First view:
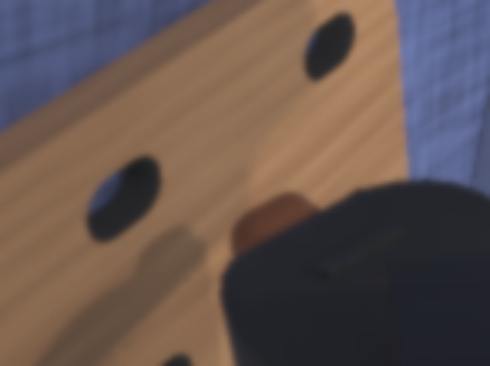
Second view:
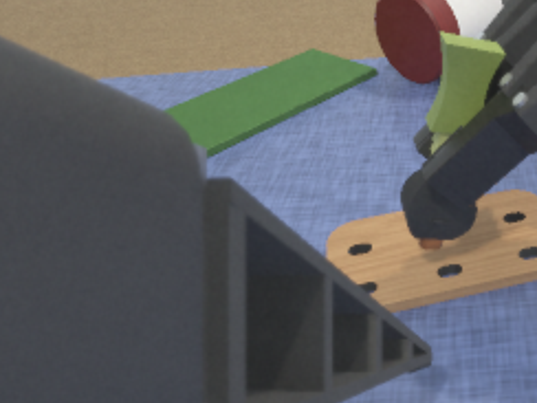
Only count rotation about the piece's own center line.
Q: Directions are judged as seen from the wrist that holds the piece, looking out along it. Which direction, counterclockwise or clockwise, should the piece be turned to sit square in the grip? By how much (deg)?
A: clockwise, 3°
